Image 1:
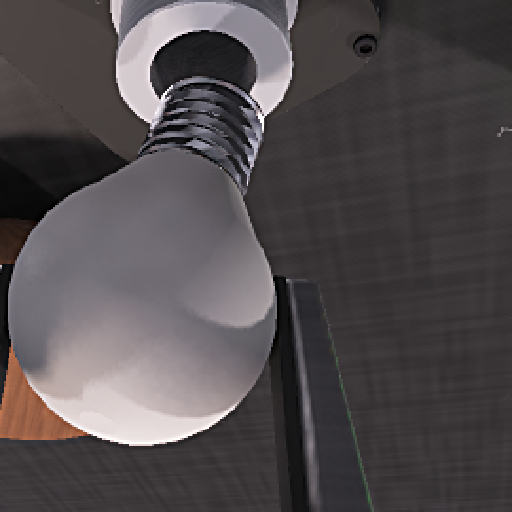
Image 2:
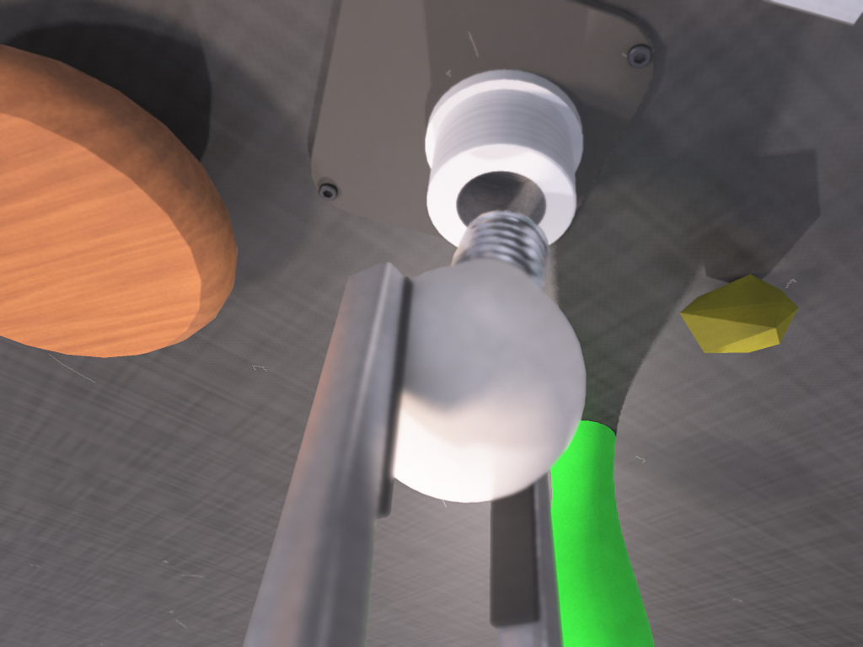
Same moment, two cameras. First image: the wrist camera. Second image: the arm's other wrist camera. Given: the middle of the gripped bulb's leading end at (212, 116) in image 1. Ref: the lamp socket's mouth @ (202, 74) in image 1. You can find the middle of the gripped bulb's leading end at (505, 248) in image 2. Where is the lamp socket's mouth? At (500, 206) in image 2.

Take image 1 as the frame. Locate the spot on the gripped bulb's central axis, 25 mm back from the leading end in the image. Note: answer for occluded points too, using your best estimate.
(168, 235)

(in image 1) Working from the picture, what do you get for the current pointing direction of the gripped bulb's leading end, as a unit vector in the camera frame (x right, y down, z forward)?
[0.31, -0.75, 0.58]

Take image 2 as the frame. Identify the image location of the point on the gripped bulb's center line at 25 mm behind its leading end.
(481, 329)

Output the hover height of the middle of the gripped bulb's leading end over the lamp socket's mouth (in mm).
10.4

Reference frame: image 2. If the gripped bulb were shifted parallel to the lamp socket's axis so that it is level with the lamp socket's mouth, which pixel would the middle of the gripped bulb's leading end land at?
(506, 210)

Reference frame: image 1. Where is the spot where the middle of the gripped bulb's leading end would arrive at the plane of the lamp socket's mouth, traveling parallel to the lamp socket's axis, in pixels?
(212, 72)

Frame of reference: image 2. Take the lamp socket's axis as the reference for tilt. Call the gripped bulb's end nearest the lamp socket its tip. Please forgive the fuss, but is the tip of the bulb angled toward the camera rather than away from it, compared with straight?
No

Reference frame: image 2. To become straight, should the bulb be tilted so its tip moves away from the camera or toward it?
It should be tilted so its tip moves toward the camera.

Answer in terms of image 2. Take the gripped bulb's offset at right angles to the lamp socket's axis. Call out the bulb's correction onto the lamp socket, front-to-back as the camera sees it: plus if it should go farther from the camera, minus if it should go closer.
-1.0 mm

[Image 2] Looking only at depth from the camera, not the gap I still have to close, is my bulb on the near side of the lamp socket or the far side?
It's on the far side.

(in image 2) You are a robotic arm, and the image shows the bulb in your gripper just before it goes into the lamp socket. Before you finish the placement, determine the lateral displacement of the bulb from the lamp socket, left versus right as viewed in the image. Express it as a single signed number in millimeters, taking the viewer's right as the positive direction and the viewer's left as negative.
+1.2 mm

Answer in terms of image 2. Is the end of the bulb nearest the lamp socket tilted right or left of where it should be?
right

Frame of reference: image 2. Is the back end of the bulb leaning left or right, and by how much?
Left, 8°
